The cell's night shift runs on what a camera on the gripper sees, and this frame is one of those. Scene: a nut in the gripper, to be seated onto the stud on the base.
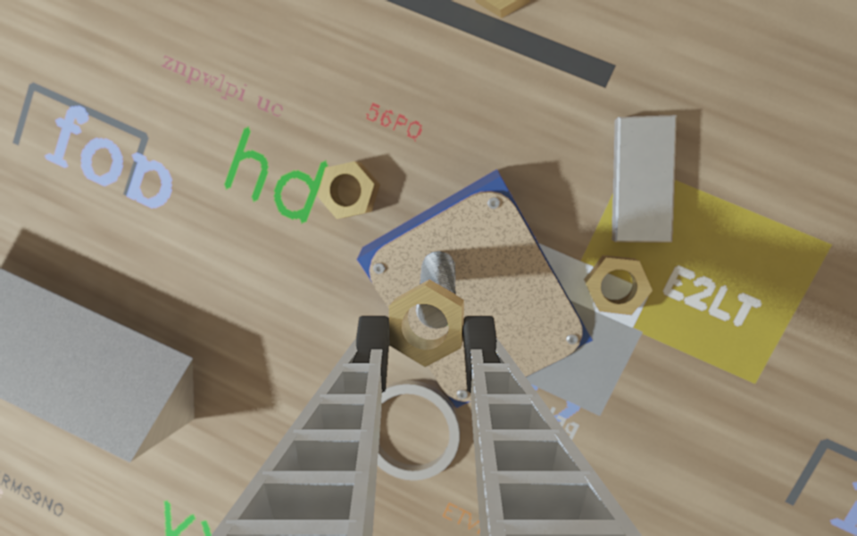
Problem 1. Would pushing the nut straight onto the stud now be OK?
No. Tilt the nut's rear end 6° to the right and 11° further from the camera, pivoting on its leading end. Shift the nut 1.7 mm to the right. Then guide it straight on.

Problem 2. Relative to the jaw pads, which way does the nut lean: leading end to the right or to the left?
Right
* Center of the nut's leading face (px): [429, 318]
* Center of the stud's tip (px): [436, 311]
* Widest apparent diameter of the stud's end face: 40 px
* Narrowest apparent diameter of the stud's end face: 36 px
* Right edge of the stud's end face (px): [456, 312]
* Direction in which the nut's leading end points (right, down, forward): [0.13, -0.13, 0.98]
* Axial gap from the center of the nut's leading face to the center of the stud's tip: 5.3 mm
